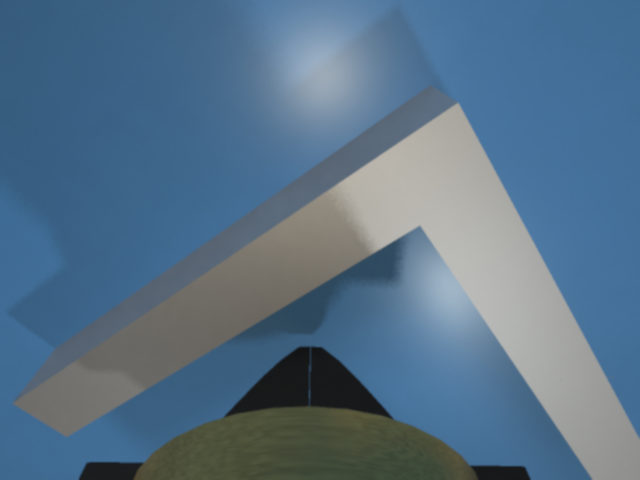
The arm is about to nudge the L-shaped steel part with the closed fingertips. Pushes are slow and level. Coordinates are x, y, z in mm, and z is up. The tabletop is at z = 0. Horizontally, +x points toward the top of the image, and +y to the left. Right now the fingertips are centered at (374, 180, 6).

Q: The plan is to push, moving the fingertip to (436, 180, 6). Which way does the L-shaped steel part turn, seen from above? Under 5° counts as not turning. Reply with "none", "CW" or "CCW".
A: CW

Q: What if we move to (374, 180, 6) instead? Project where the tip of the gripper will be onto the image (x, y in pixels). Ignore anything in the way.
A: (309, 351)
